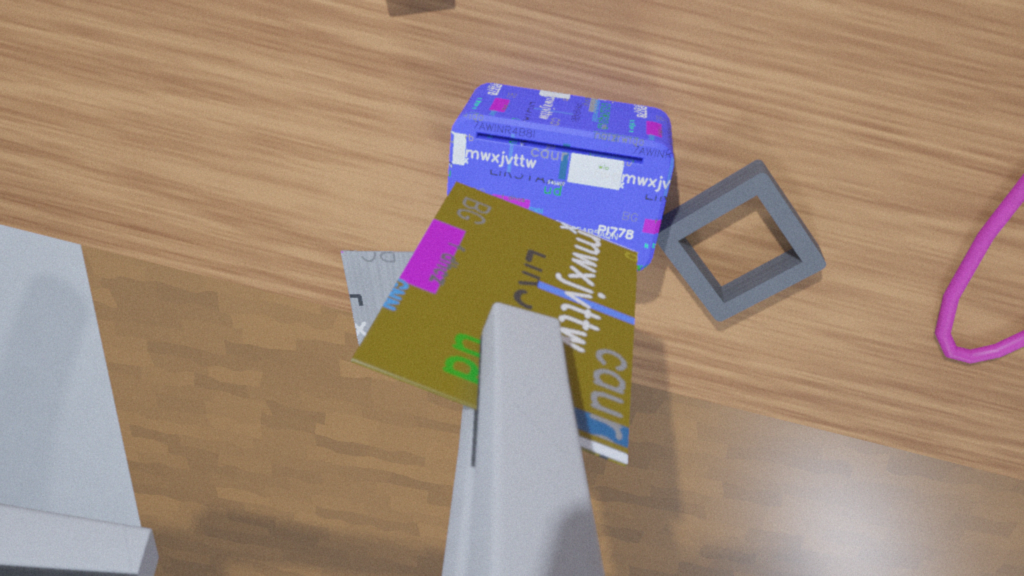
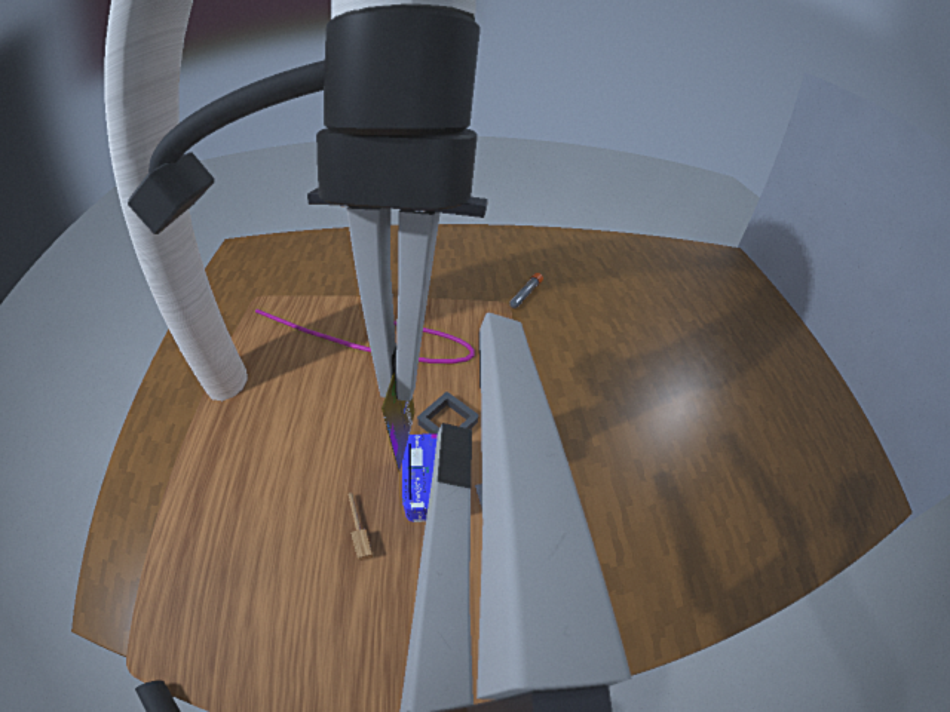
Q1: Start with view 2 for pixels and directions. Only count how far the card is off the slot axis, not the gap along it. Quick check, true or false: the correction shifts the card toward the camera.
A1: True

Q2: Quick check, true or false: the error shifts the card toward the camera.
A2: False

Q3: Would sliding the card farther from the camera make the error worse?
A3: Yes

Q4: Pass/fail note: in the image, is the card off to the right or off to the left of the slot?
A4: Off to the right

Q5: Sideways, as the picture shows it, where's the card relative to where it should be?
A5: Too far right

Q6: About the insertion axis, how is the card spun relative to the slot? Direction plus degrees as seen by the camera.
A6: CW 13°
